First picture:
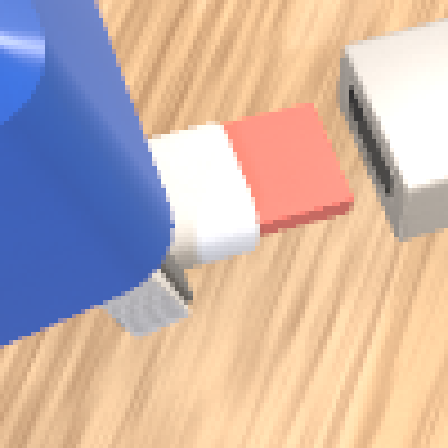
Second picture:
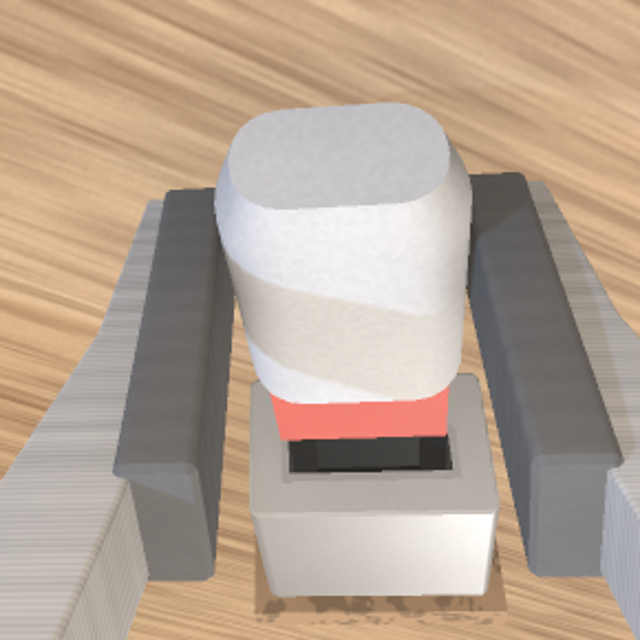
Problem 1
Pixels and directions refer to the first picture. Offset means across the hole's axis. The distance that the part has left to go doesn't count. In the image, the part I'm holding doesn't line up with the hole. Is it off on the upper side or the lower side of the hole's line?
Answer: lower

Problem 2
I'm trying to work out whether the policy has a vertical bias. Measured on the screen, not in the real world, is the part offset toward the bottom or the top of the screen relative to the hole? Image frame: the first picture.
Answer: Bottom

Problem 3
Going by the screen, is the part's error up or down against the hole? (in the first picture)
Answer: The error is down on the screen.

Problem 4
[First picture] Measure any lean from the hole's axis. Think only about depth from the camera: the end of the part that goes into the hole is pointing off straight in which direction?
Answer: Away from the camera

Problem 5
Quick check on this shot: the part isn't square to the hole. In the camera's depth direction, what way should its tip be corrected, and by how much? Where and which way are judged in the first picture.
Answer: Toward the camera, 3.4°
